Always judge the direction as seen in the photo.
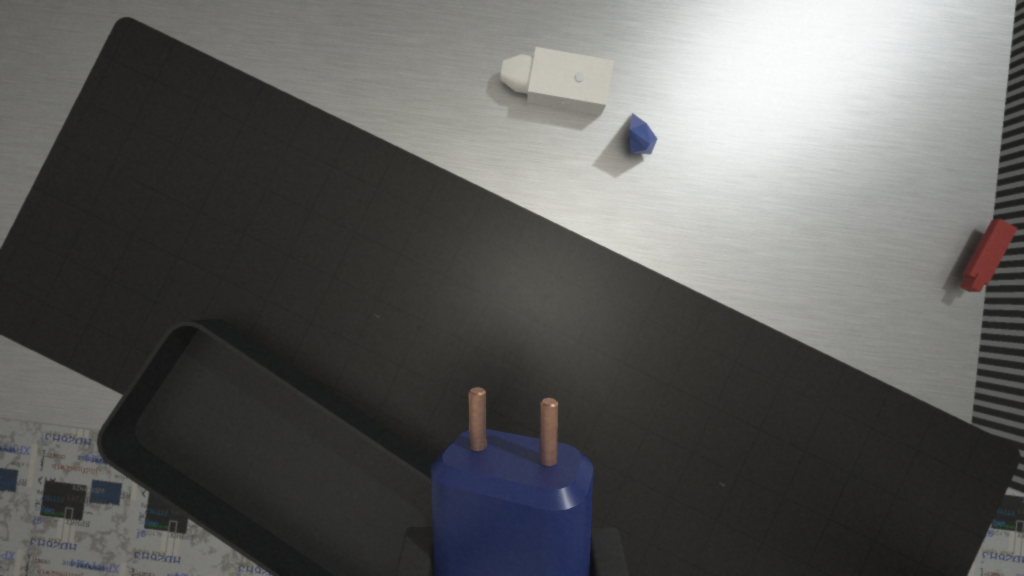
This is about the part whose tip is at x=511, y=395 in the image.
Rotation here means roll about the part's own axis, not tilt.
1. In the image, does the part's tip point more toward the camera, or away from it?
Toward
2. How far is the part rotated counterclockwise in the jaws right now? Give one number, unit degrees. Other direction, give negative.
-20
